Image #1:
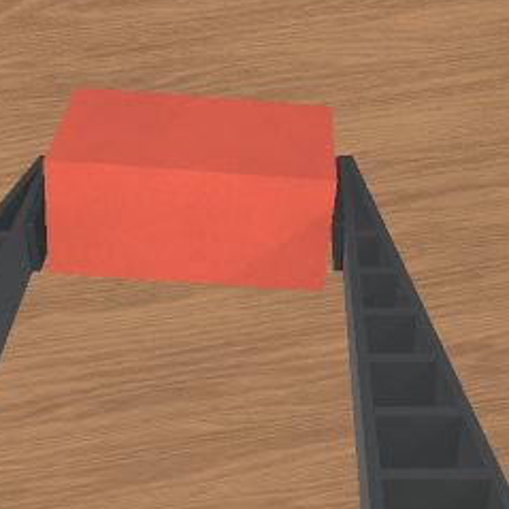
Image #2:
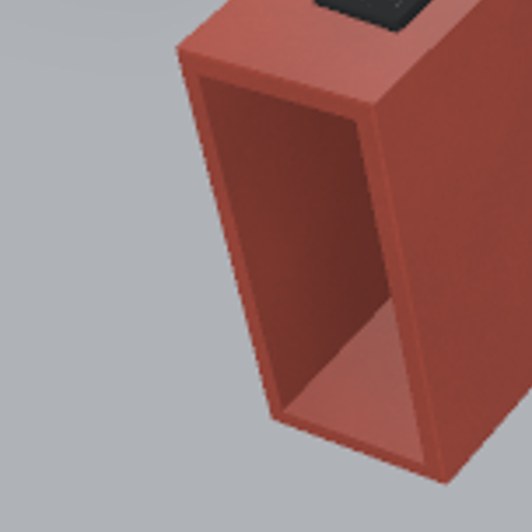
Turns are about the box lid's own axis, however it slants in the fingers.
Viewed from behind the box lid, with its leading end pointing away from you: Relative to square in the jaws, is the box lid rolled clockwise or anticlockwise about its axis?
clockwise
